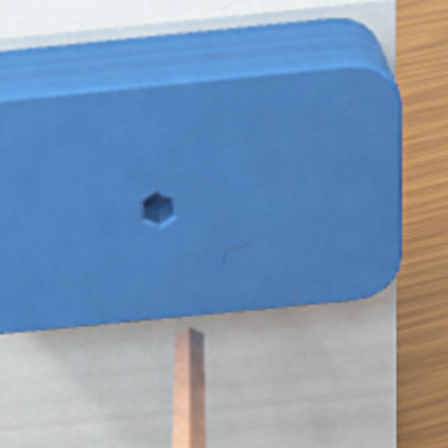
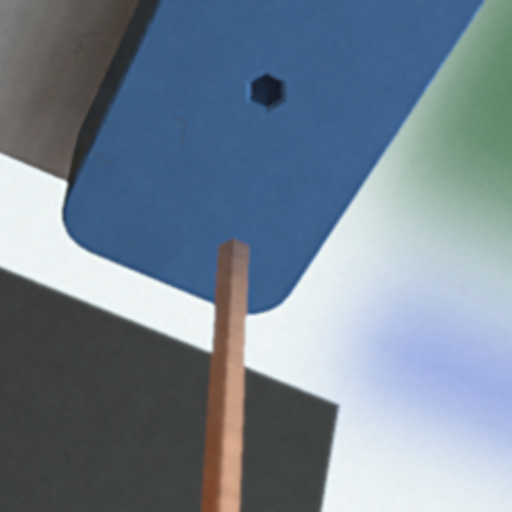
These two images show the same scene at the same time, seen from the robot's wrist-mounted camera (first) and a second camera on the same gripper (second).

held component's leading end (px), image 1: (189, 340)
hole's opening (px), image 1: (158, 210)
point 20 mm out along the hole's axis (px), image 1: (162, 299)
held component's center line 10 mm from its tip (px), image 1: (189, 397)
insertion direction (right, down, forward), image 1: [-0.04, -0.59, 0.81]
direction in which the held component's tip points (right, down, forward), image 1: [0.00, -0.59, 0.81]
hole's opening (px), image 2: (265, 92)
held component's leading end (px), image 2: (233, 252)
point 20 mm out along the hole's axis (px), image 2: (259, 199)
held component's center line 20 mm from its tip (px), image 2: (226, 382)
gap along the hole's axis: 26.4 mm
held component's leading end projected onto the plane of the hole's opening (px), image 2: (244, 106)
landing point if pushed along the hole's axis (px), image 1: (180, 218)

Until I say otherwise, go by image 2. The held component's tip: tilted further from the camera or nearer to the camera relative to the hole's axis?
further

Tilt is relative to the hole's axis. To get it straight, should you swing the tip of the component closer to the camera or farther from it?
closer

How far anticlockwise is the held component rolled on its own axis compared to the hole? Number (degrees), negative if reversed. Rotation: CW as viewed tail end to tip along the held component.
-5

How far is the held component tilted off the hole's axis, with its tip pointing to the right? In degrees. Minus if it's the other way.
-1

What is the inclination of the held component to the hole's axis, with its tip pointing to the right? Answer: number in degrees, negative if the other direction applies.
-1

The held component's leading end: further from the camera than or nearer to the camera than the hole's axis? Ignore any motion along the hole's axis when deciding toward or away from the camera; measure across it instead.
further

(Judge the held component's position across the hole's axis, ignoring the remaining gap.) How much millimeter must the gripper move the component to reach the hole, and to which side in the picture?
2.1 mm to the right

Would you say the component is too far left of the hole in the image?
Yes

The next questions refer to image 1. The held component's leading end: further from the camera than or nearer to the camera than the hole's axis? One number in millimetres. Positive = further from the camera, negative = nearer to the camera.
+1.1

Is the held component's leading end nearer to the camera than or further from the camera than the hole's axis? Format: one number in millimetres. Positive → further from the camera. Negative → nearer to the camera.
+1.1
